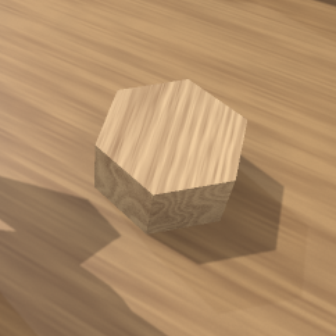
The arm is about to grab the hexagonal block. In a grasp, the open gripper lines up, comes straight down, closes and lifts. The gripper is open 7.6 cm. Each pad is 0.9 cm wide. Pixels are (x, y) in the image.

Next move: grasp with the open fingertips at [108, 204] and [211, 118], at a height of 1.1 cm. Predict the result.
It's held firmly, and lifts cleanly.
